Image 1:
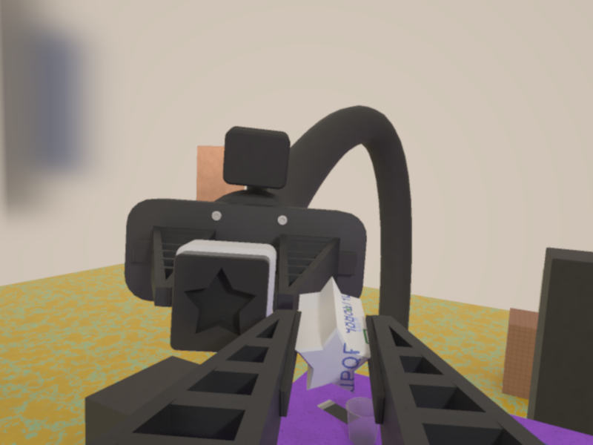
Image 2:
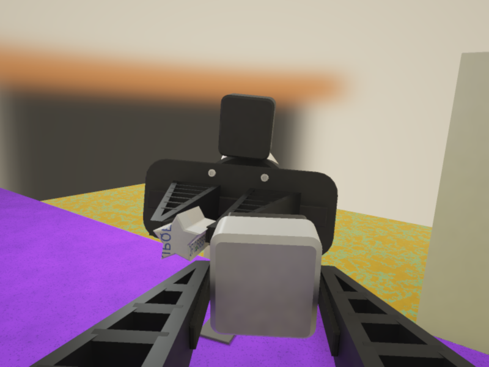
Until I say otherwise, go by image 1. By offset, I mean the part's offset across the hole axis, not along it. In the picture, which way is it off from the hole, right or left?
right
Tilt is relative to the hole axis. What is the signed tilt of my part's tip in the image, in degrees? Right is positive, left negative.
5°
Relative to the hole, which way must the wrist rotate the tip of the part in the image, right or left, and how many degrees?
Left, 5 degrees
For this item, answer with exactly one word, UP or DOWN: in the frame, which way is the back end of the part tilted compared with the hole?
DOWN
